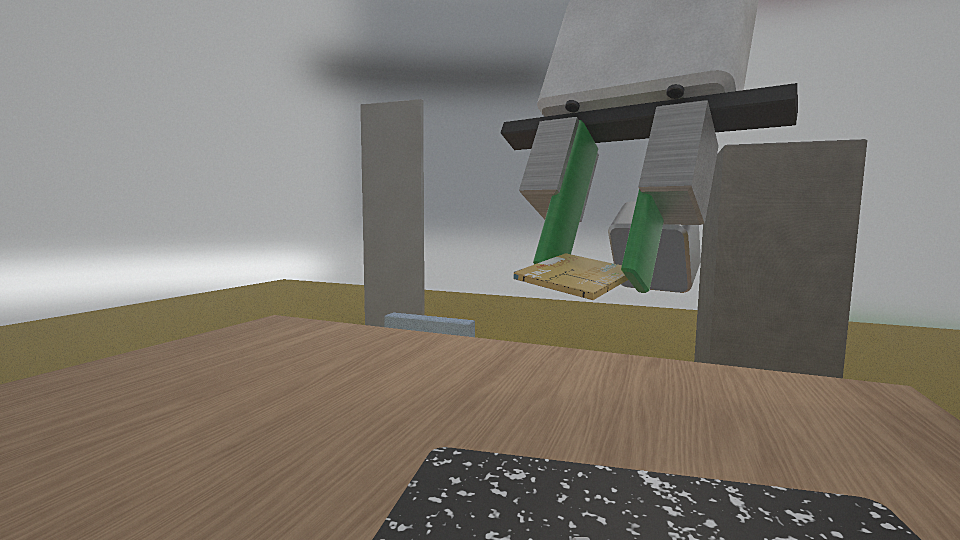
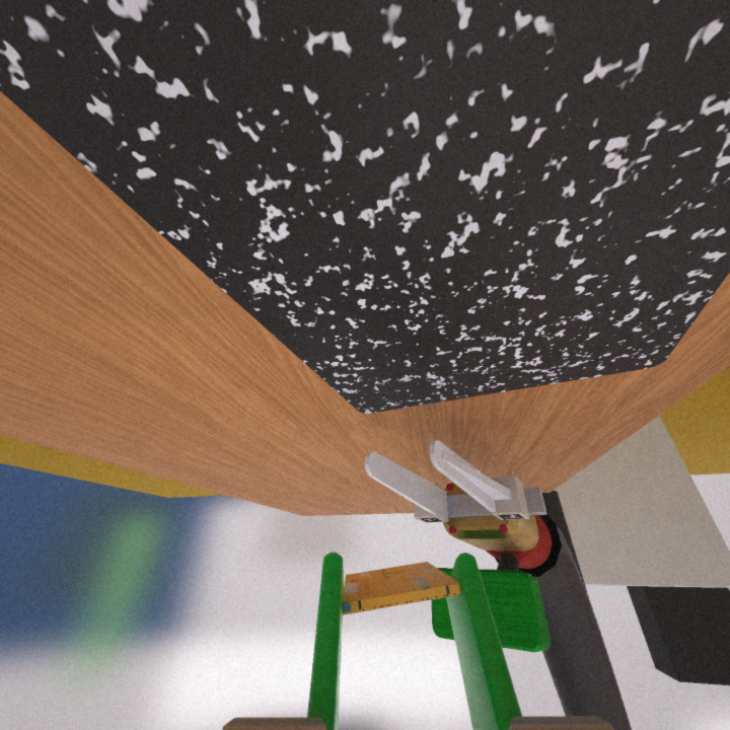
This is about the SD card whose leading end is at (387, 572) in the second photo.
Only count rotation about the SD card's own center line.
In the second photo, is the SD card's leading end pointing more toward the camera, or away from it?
away
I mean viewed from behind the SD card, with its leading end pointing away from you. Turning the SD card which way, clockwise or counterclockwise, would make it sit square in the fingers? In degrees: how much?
clockwise, 8.0°
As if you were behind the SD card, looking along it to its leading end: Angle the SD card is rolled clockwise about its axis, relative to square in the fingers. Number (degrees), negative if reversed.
-8.0
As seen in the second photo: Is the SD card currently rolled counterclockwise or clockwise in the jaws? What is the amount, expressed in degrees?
counterclockwise, 8.0°
